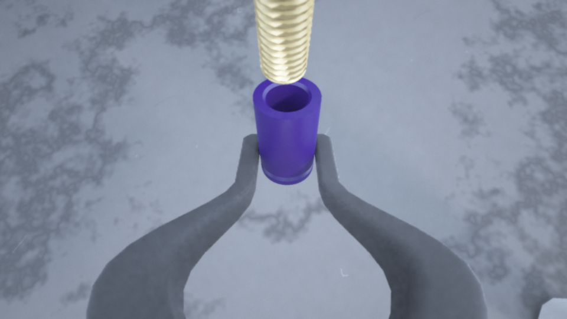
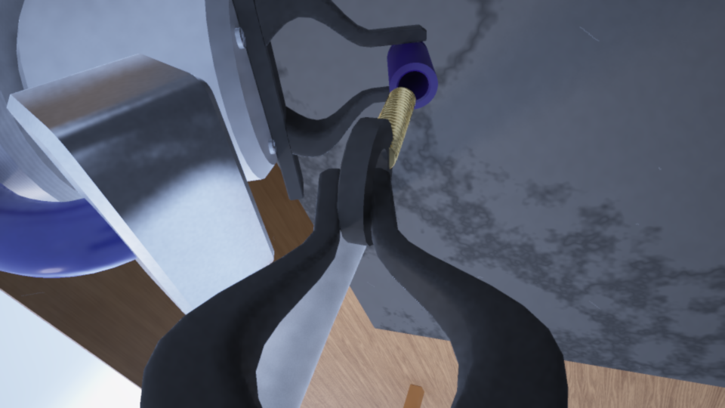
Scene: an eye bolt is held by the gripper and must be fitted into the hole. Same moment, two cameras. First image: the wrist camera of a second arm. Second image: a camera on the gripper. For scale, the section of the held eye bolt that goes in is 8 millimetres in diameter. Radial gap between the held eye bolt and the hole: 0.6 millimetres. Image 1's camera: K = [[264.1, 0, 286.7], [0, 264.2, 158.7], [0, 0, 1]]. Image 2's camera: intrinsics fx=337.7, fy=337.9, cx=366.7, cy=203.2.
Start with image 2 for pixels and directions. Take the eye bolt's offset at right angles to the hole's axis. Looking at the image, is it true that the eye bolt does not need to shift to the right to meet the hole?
No
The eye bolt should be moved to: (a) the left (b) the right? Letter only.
b
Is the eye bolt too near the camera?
Yes
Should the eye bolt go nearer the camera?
No
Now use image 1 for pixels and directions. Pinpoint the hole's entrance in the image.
x=287, y=95
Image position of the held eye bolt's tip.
x=283, y=67
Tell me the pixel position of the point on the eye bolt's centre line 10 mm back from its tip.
x=284, y=14
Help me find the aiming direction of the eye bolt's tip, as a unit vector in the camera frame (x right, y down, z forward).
[-0.02, 0.40, 0.92]
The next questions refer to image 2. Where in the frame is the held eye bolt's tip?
x=401, y=100
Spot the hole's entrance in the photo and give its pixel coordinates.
x=413, y=87
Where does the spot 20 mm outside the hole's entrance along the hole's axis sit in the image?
x=420, y=121
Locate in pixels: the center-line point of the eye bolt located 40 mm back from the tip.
x=363, y=196
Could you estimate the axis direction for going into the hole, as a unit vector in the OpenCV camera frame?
[0.01, -0.68, 0.73]
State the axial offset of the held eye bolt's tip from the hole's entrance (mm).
9.2 mm
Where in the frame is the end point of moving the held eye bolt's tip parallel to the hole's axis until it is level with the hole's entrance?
x=400, y=85
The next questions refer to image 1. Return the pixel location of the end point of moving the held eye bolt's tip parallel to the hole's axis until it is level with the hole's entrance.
x=284, y=108
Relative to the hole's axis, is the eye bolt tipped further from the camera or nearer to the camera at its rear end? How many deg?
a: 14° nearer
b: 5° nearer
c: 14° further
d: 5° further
a
